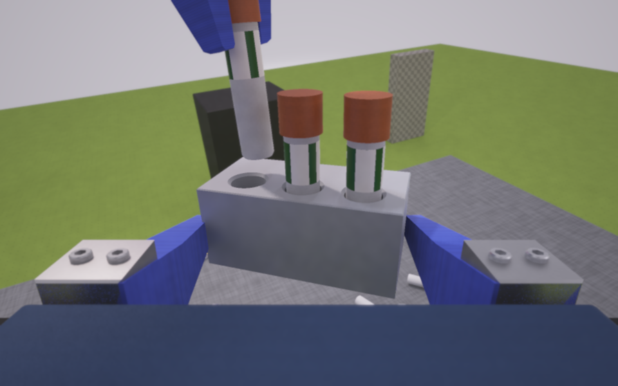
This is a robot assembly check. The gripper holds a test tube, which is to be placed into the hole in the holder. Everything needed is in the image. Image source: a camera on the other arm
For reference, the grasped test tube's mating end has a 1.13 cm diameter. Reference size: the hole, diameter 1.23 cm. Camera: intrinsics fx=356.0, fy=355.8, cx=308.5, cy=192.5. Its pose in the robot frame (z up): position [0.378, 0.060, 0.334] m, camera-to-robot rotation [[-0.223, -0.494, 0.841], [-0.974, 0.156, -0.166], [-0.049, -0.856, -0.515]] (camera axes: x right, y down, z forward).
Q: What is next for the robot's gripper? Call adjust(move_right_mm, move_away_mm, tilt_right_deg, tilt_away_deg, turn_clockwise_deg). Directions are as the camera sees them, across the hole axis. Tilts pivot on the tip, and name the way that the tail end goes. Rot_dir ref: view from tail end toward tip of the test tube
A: adjust(-4.3, -4.8, 3, -1, 0)
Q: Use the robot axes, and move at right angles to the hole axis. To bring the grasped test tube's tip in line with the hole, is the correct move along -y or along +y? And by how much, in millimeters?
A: +y, 5 mm
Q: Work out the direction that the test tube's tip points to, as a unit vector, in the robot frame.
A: [-0.11, -0.01, -0.99]
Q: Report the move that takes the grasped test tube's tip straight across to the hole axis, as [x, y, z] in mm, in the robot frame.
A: [-4.6, 4.6, 0.6]
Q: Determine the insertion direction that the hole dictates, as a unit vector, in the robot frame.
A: [-0.09, 0.05, -0.99]
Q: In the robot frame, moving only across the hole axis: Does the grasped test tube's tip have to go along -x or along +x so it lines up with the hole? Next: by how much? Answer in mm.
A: -x, 5 mm
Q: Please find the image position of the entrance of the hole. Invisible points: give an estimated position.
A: (248, 179)
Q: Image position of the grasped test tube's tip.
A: (258, 155)
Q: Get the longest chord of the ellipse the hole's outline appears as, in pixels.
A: 35 px
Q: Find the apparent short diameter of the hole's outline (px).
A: 13 px
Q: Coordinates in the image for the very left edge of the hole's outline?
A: (230, 181)
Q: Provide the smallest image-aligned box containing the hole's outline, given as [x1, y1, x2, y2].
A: [230, 173, 265, 187]
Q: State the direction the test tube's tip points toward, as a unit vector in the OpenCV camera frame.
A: [0.08, 0.90, 0.42]
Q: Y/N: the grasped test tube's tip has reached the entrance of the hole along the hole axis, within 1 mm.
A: No
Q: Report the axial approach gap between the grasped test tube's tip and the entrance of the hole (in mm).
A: 7 mm
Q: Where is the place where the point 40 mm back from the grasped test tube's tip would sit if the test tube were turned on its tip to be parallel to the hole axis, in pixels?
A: (247, 31)
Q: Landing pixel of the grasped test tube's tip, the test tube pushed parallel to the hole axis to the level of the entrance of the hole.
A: (260, 173)
